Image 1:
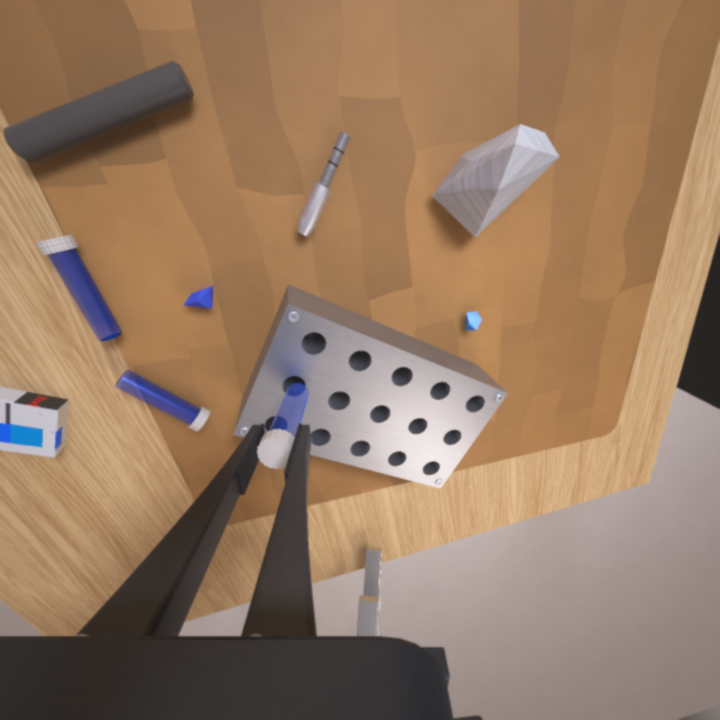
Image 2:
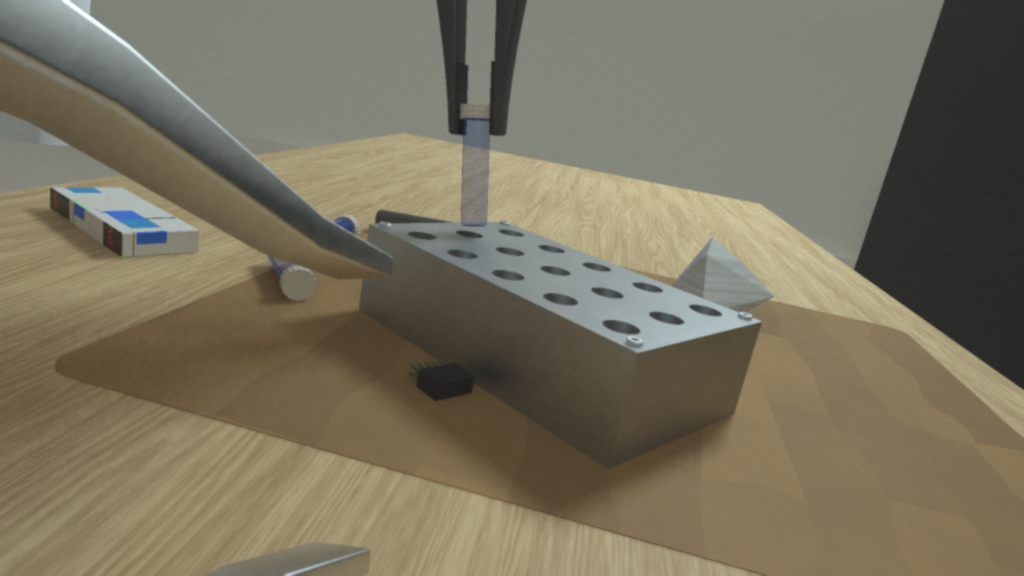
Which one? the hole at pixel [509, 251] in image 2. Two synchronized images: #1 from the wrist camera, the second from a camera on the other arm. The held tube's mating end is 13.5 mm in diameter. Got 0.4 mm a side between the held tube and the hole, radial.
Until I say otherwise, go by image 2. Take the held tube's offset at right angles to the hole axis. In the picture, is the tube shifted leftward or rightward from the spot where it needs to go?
It's shifted leftward.
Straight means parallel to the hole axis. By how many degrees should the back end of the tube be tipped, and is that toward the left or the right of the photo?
8°, toward the right.
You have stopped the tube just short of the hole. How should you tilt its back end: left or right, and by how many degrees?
Right, 8°
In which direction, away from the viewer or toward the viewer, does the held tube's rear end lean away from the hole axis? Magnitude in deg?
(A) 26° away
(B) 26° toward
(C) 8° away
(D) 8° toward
C
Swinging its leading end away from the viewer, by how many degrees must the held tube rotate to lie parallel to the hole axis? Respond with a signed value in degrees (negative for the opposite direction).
8
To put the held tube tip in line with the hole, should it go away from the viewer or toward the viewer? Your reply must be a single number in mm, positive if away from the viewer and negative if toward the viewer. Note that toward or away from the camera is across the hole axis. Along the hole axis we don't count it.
-20
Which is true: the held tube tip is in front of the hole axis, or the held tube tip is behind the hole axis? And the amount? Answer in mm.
Behind, 20 mm
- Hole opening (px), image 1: (339, 400)
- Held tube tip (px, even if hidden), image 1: (298, 392)
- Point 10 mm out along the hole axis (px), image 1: (341, 409)
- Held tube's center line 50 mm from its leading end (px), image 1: (280, 440)
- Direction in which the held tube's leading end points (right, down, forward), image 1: [0.00, -0.37, 0.93]
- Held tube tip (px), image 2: (473, 225)
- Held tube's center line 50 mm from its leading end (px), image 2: (476, 125)
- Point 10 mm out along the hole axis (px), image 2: (513, 231)
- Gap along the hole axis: 5 mm
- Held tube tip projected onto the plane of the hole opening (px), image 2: (472, 235)
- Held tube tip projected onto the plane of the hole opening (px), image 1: (298, 388)
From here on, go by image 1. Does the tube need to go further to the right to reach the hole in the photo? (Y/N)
Y
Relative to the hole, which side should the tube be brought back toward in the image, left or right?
Right
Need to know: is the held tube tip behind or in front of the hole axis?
In front
